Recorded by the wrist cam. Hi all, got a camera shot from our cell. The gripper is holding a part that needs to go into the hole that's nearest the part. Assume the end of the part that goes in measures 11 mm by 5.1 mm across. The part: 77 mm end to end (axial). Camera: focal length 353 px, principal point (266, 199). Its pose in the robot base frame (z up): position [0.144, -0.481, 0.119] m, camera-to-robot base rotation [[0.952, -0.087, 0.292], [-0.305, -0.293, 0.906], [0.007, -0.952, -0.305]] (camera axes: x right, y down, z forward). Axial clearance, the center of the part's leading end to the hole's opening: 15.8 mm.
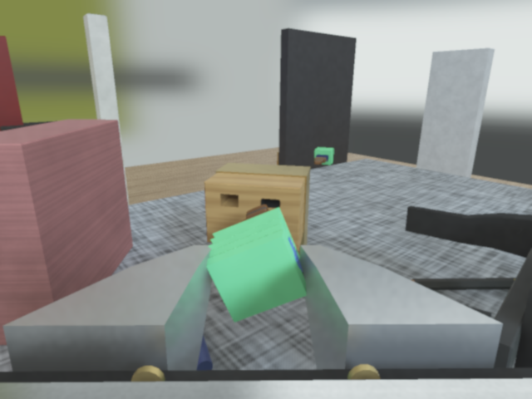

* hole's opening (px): (270, 203)
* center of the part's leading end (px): (257, 209)
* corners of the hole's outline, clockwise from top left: (260, 198), (280, 199), (280, 208), (260, 207)
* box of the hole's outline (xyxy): [260, 198, 280, 208]
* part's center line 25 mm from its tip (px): (257, 225)
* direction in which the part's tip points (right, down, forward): [-0.02, -0.26, 0.96]
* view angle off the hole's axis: 21.1°
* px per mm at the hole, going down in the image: 1.7
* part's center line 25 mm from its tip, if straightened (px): (245, 226)
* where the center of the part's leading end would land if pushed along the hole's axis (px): (263, 199)
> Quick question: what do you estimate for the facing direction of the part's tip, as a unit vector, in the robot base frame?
[0.28, 0.96, -0.04]
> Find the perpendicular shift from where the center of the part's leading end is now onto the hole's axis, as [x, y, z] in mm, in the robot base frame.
[3.3, -1.8, -1.8]
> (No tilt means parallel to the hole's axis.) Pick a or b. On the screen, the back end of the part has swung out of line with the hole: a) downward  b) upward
b
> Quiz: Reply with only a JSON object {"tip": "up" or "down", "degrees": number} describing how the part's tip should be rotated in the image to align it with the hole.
{"tip": "up", "degrees": 2.4}
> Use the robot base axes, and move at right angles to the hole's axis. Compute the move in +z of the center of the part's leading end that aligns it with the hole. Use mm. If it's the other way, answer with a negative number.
-1.8
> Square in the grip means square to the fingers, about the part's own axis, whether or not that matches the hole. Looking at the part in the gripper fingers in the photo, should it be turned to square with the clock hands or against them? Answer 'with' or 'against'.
with
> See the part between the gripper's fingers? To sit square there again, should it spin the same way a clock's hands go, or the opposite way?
It should spin the same way as a clock's hands, by 22.9°.
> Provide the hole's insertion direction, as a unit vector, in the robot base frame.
[0.49, 0.87, 0.00]
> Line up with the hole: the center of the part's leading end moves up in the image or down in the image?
down
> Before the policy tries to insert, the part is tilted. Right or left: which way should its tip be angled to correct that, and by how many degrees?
Right, 12.7 degrees
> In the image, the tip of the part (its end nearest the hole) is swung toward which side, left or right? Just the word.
left
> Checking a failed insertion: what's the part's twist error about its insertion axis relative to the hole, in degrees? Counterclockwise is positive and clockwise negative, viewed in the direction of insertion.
22.9°
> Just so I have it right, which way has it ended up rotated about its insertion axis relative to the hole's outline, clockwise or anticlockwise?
Anticlockwise
